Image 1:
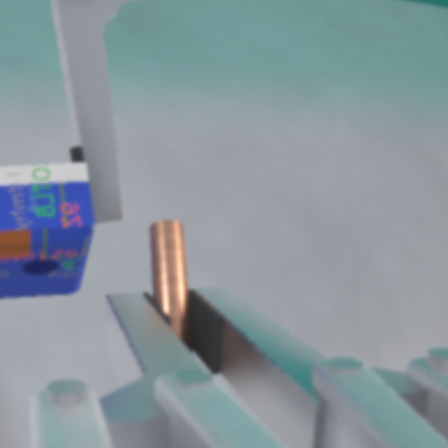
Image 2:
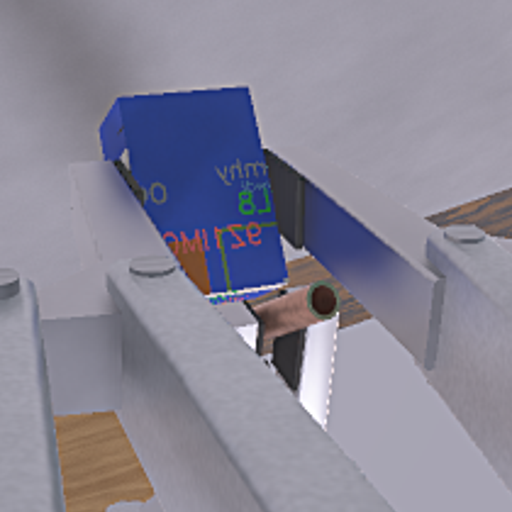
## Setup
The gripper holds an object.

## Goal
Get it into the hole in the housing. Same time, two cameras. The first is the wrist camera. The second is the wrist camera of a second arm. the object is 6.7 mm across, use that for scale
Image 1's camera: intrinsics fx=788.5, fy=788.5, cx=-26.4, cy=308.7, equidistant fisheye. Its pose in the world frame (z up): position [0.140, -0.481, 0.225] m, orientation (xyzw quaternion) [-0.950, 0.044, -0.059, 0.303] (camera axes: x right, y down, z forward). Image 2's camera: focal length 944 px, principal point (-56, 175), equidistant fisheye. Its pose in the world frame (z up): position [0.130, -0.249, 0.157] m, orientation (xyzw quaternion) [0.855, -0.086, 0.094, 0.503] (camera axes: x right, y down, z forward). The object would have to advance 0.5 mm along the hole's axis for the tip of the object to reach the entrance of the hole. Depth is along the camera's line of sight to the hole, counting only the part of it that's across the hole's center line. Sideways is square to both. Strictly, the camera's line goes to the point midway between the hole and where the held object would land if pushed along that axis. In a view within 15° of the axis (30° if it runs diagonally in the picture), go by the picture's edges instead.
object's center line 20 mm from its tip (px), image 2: (269, 320)
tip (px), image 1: (166, 228)

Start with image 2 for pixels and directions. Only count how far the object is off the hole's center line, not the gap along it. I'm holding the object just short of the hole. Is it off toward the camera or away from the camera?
It's off away from the camera.

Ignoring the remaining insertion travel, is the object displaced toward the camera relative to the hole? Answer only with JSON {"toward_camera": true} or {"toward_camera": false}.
{"toward_camera": false}
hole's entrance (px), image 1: (40, 267)
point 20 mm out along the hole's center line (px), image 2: (149, 252)

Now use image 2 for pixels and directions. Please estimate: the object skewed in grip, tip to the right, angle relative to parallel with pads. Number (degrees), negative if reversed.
+6
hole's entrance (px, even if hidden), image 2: (180, 227)
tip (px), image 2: (323, 300)
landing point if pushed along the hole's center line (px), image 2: (324, 300)

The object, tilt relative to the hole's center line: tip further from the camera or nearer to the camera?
further

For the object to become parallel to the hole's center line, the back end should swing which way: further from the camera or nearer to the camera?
further
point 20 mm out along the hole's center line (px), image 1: (49, 361)

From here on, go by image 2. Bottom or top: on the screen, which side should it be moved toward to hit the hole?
top

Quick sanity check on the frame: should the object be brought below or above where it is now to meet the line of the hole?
Above
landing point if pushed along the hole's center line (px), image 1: (166, 226)
